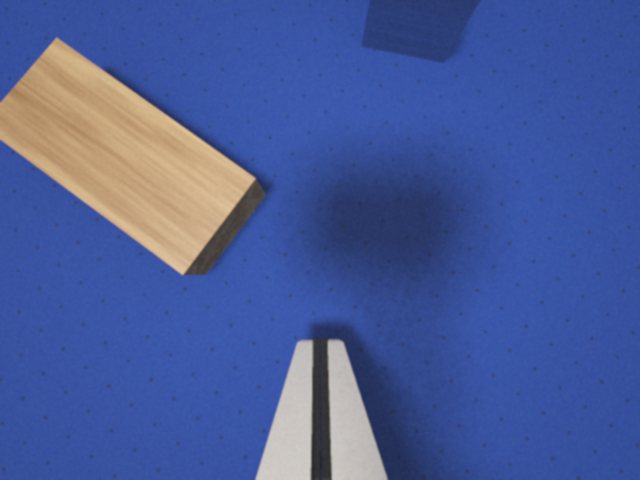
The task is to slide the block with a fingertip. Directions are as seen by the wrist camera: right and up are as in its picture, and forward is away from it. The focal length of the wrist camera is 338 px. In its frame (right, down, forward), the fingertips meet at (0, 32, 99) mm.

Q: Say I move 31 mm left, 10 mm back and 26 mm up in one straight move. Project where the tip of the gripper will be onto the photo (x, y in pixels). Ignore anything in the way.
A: (202, 263)

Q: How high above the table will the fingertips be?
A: 27 mm

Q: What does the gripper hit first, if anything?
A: Nothing

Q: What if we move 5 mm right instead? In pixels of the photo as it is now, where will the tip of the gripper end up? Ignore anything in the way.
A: (338, 348)
